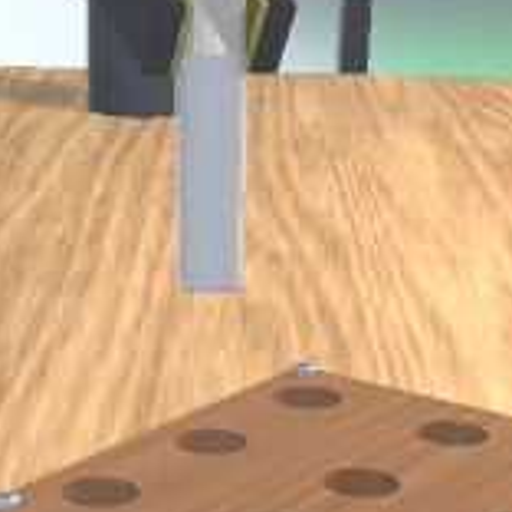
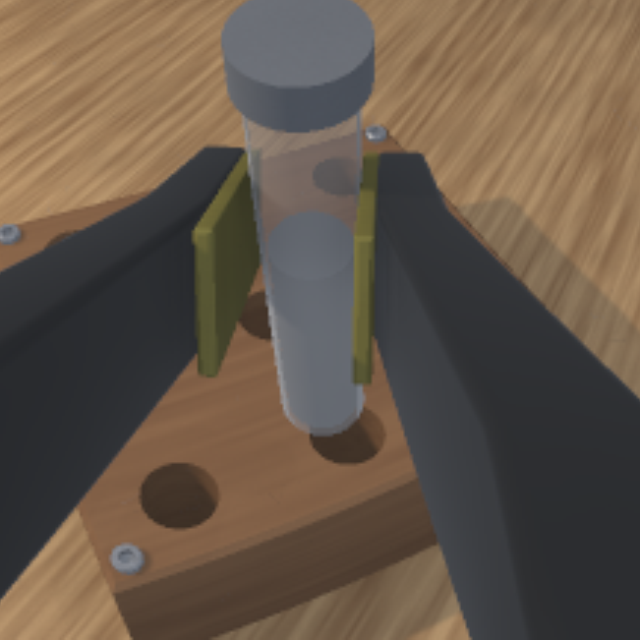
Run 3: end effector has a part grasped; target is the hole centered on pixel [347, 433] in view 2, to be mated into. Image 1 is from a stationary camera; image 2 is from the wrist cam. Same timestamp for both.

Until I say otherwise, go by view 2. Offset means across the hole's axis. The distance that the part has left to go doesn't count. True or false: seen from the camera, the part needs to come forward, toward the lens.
False
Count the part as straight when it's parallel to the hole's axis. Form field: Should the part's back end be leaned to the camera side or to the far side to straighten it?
The back end should be leaned 8° to the far side.
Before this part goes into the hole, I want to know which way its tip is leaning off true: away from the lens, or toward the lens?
Away from the lens
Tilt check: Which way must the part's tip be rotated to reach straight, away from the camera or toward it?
The tip must be rotated 8° toward the camera.
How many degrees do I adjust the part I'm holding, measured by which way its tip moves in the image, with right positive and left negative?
-2°
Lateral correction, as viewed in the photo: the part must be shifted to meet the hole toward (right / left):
Right
